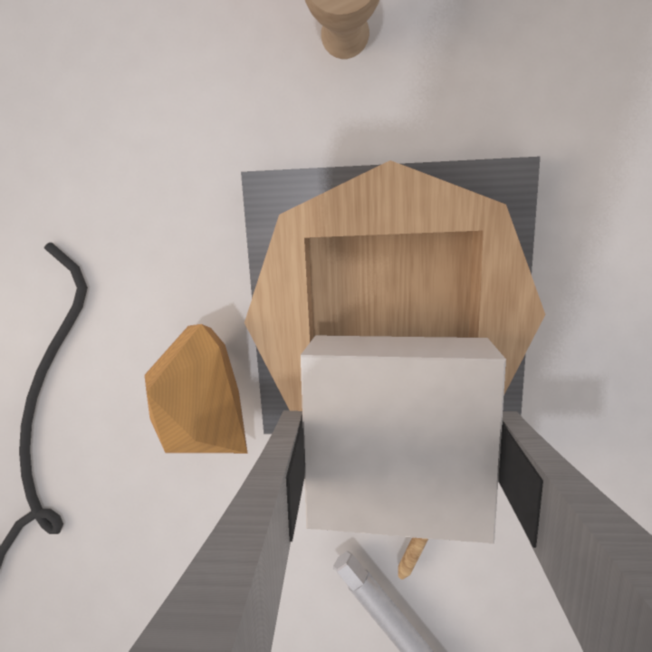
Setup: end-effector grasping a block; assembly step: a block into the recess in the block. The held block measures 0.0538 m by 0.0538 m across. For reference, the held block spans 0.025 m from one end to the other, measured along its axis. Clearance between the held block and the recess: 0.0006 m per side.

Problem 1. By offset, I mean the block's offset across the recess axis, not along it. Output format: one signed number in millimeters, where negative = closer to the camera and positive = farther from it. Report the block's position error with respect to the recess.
30.5
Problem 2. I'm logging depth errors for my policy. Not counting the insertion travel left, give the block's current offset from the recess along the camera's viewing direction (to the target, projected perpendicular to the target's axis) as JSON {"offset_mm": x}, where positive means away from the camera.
{"offset_mm": 30.5}
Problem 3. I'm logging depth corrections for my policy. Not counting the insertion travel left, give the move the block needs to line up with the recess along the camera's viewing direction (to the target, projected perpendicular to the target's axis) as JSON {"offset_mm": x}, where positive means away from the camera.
{"offset_mm": -30.5}
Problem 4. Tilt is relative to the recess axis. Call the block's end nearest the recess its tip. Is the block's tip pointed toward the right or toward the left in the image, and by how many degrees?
Toward the right, 4°
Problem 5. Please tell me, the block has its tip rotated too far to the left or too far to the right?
Too far to the right.
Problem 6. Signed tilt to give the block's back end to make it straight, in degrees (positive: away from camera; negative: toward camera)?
+4°
